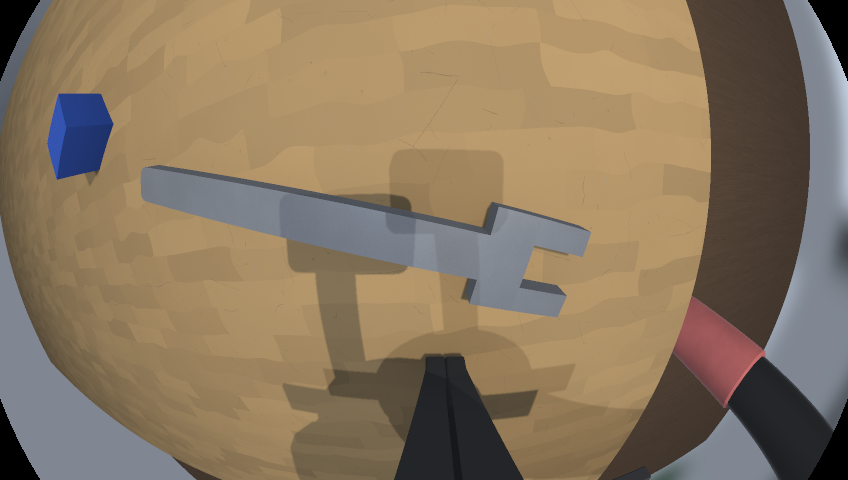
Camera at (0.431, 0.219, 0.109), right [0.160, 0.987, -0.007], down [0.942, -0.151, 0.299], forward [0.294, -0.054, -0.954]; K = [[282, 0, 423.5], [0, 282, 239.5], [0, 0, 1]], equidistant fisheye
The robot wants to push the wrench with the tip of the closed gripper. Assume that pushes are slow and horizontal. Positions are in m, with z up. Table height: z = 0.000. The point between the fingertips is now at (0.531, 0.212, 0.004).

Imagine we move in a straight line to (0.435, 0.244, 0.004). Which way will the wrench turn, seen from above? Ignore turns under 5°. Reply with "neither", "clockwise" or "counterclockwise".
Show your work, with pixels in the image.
The push goes from (444, 367) to (495, 155).
In the image, it goes mostly up.
The center of mass is at (337, 222).
The push's line passes right of the center of mass.
Pushing up, right of the center of mass, turns it counterclockwise.
Answer: counterclockwise

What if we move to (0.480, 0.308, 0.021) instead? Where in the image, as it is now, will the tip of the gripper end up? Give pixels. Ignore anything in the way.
(649, 253)
